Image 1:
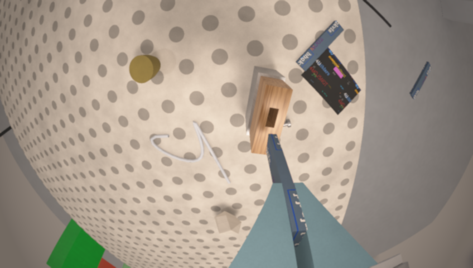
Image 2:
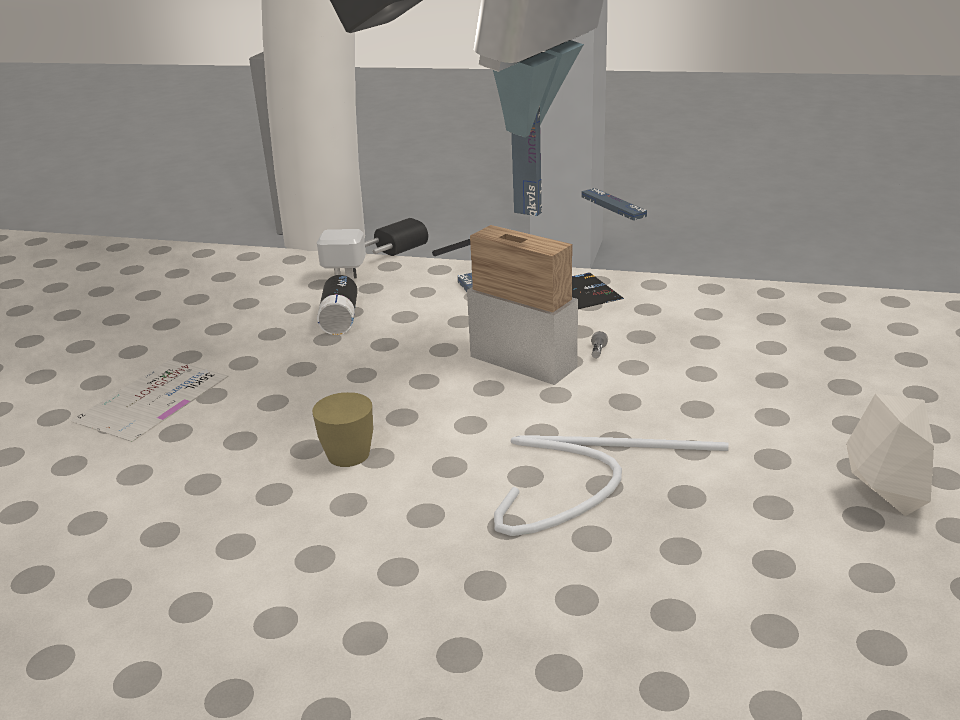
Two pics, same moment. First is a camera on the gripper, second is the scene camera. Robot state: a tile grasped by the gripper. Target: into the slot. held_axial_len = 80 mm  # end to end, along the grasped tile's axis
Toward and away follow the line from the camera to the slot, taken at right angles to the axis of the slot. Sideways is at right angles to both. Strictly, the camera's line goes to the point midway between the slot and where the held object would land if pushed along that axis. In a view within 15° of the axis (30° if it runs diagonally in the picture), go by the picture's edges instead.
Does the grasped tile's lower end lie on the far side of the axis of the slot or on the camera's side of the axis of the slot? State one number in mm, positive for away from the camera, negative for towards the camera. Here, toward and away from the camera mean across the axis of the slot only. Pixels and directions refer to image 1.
10.3
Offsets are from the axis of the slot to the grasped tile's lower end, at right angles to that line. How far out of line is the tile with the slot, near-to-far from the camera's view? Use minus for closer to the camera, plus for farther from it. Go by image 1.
+10.3 mm
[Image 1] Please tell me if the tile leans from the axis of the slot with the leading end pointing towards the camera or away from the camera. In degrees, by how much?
0°
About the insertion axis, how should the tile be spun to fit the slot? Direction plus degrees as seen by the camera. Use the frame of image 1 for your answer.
CW 8°
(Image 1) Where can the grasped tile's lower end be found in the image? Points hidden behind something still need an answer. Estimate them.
(271, 142)
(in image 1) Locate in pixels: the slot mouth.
(271, 117)
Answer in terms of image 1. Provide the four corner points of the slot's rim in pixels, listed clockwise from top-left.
(269, 107), (279, 108), (274, 127), (265, 126)
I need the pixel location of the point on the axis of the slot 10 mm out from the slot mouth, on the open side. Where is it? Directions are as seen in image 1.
(274, 123)
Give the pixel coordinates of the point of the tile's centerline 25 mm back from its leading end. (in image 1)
(276, 163)
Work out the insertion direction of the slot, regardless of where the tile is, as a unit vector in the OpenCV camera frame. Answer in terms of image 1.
[0.02, -0.48, 0.88]
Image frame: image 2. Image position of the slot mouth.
(513, 238)
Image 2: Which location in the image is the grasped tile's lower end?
(527, 212)
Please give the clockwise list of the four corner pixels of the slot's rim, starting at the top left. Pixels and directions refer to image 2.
(498, 237), (505, 233), (528, 239), (520, 243)
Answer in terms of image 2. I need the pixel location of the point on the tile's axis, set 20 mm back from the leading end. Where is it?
(527, 181)
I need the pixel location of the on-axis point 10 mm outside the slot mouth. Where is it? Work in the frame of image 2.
(512, 223)
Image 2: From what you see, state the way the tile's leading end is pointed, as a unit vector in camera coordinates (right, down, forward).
[0.05, 0.87, 0.48]
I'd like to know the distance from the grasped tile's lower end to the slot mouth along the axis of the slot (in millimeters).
19.6
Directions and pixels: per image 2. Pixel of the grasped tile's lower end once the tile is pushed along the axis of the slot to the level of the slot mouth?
(528, 242)
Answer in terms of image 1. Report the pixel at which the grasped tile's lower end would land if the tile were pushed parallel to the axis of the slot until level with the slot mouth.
(267, 130)
